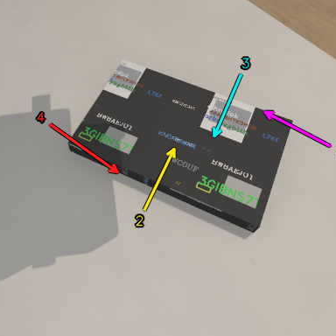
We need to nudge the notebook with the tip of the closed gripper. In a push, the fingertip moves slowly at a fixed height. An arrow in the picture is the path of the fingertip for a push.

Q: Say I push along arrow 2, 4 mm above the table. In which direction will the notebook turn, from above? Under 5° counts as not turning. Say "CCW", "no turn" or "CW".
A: no turn
